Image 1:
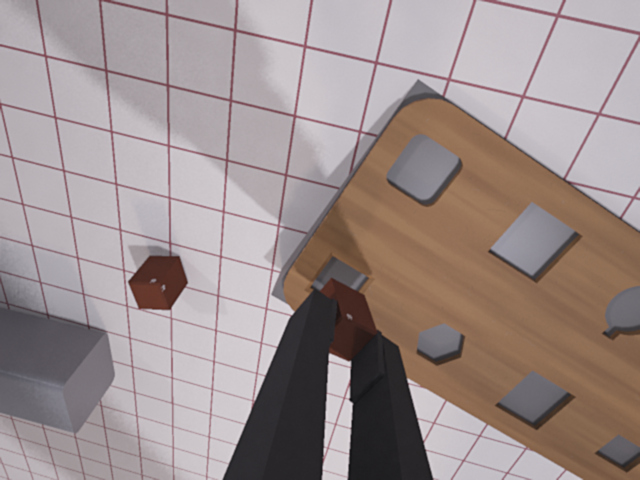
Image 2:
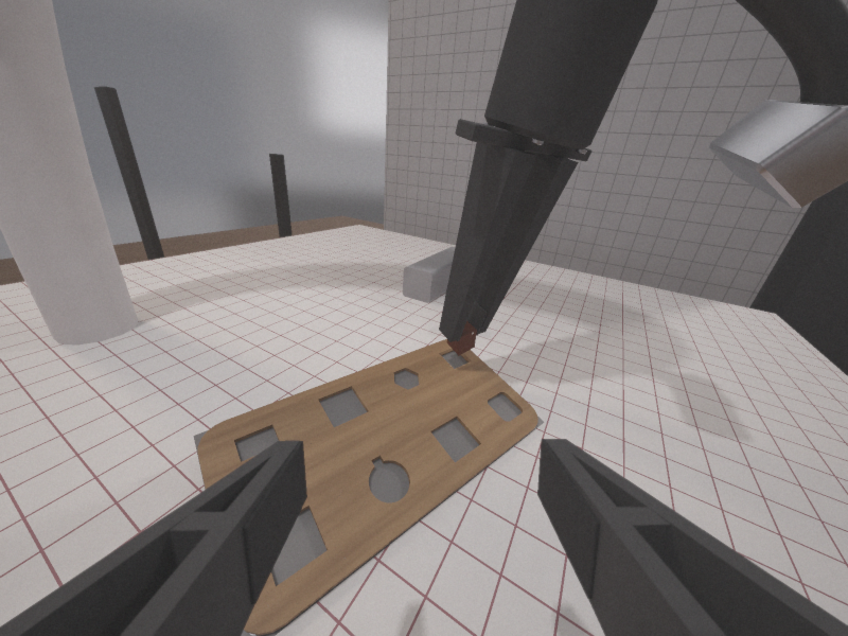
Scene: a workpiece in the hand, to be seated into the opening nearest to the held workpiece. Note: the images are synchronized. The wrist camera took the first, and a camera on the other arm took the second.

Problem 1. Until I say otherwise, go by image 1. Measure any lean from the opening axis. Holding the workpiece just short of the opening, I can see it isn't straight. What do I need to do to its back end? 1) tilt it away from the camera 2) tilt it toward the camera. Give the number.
2

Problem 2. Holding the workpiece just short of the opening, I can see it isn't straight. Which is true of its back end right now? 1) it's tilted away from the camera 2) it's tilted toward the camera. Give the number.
1

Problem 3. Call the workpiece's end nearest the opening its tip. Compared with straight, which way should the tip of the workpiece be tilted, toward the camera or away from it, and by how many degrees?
Away from the camera, 8°

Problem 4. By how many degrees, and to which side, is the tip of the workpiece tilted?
14° to the left

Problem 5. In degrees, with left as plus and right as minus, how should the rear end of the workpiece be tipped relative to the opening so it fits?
+14°

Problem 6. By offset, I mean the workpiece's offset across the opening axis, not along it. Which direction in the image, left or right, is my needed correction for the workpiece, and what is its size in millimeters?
Right, 0.9 mm

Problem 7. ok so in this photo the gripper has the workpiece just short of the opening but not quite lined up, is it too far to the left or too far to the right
too far to the left

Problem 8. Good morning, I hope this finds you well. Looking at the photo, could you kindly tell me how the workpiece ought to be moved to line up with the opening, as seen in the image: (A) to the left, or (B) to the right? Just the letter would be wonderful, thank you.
B

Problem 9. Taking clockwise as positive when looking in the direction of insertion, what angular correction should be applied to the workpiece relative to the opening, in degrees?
-4°

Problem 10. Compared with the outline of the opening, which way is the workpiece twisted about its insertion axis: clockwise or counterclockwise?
It's twisted clockwise.

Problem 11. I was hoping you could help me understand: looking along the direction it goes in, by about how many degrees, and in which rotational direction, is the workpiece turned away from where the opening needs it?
4° clockwise
